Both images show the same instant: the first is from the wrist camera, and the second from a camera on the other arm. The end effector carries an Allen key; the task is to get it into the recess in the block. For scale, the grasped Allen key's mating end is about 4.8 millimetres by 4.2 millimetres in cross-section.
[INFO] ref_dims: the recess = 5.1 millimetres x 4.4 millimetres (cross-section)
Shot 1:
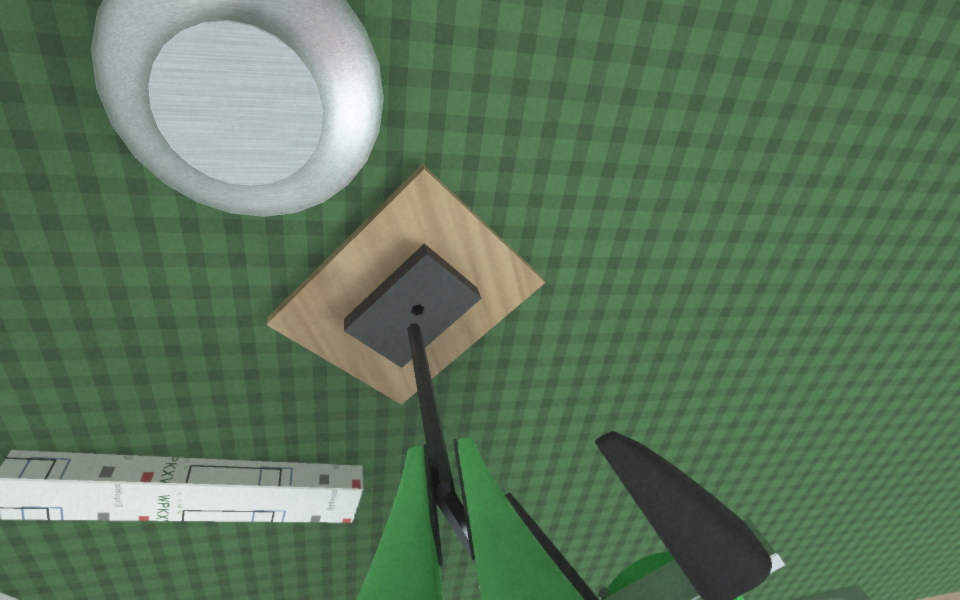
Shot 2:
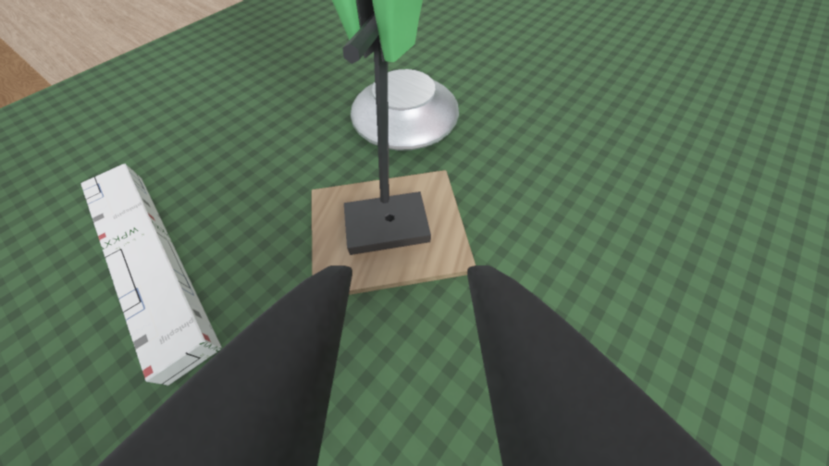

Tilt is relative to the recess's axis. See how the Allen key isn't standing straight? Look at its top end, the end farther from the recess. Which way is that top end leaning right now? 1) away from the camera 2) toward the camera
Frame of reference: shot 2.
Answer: 1
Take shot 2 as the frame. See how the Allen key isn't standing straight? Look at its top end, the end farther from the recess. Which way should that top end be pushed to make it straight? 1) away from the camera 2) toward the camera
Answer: 2
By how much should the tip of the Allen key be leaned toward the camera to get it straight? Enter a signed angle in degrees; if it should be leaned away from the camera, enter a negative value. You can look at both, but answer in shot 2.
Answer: -7°
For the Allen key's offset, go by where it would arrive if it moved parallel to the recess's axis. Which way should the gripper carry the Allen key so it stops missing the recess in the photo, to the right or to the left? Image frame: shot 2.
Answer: It should carry it to the right.
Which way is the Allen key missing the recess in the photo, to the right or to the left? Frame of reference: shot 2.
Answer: It's missing it to the left.
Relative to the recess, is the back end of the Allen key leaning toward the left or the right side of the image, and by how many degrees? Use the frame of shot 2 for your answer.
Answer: Toward the right side, 5 degrees
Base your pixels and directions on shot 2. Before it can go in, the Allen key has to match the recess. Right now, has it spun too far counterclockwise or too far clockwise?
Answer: clockwise
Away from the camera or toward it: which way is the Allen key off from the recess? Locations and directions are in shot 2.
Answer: away
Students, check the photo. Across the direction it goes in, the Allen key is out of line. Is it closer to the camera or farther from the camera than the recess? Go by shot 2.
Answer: Farther
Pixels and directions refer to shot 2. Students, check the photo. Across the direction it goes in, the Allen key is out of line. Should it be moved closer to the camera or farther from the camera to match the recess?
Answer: Closer
